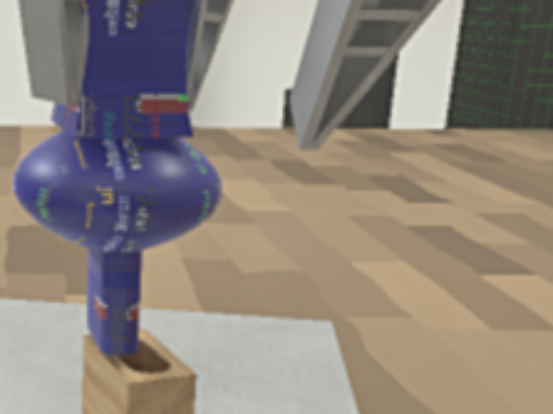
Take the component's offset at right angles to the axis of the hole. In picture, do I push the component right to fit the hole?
Yes

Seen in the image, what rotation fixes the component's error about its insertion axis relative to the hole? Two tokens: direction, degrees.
anticlockwise 7

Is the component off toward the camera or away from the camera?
away from the camera

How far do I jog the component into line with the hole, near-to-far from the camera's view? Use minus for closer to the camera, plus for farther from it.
-3.1 mm

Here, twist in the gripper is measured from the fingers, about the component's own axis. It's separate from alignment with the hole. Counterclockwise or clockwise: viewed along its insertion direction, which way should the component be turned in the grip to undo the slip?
It should be turned counterclockwise in the grip.

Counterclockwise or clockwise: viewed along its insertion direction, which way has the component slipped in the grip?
It has slipped clockwise in the grip.

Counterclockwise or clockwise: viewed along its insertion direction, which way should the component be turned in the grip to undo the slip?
It should be turned counterclockwise in the grip.
